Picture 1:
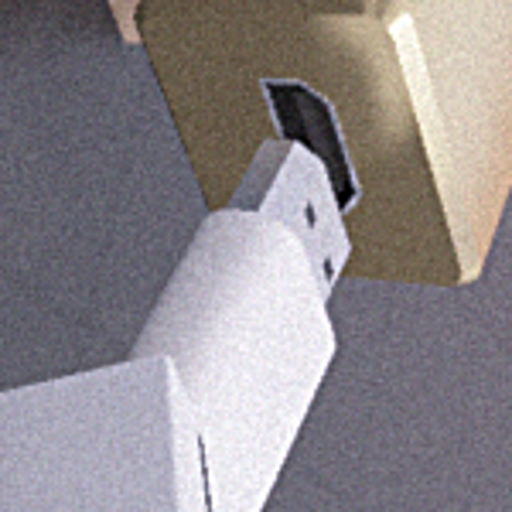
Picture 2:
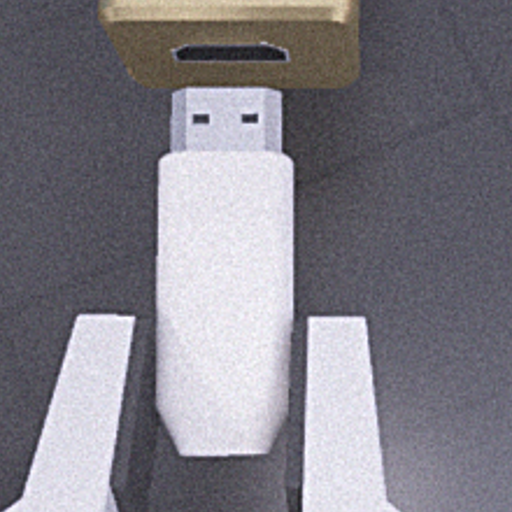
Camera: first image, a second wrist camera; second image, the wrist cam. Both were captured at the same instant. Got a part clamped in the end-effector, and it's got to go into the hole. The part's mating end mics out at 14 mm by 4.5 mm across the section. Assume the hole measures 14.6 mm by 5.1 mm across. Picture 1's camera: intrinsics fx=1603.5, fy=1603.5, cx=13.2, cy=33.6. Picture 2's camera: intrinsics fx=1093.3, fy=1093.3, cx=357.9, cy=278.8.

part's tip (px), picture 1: (312, 201)
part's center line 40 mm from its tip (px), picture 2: (225, 403)
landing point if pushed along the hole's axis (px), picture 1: (336, 149)
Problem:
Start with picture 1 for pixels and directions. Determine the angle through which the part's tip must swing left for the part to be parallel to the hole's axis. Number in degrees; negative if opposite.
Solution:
1
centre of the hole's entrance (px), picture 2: (230, 52)
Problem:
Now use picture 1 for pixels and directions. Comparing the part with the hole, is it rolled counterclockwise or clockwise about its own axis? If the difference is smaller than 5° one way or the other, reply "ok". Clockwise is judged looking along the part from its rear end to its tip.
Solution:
ok
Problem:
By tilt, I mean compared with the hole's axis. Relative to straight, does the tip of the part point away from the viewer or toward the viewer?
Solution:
toward
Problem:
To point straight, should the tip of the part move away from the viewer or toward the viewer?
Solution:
away
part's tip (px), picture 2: (226, 92)
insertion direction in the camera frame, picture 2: [0.00, -0.98, 0.21]
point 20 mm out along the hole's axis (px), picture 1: (230, 323)
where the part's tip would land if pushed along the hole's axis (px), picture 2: (228, 46)
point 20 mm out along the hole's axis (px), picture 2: (225, 198)
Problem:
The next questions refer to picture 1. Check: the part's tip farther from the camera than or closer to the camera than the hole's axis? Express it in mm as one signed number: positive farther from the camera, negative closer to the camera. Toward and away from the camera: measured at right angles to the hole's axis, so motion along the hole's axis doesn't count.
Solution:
-1
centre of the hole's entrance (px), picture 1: (314, 148)
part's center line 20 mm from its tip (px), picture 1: (215, 391)
